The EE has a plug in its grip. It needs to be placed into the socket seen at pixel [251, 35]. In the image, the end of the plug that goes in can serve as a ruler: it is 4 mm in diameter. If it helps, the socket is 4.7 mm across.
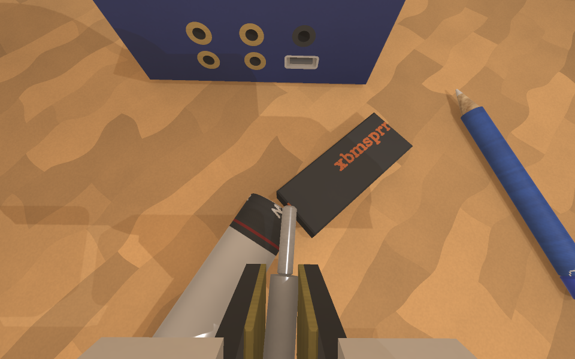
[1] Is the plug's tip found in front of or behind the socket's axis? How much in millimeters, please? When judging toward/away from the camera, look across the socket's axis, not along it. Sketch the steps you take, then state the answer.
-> Tip at (289, 206), socket at (251, 35)
Gap along the axis ≈ 63.7 mm
Pushed straight in, it lands at (290, 40)
Its miss has a component of 1.0 px away from the viewer
Scale that way ≈ 2.46 px/mm
Offset = 1.0 / 2.46 = 0.4 mm
So: behind, 0.4 mm
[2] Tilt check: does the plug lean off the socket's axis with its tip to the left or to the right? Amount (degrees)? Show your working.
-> Tip at (289, 206)
30 mm back along its center line: (280, 329)
If it were straight, that would be at (289, 330)
The difference has a component of 7.9 px to the left
At about 4.18 px/mm, that's 7.9 / 4.18 = 1.9 mm
Its tail end leans asin(1.9 / 30) = 4° that way, so its tip points to the right
So: right, 4 deg
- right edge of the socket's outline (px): (258, 35)
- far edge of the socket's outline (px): (251, 40)
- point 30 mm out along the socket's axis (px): (245, 102)
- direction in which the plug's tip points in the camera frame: [0.07, -0.94, 0.32]
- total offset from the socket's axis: 14.5 mm
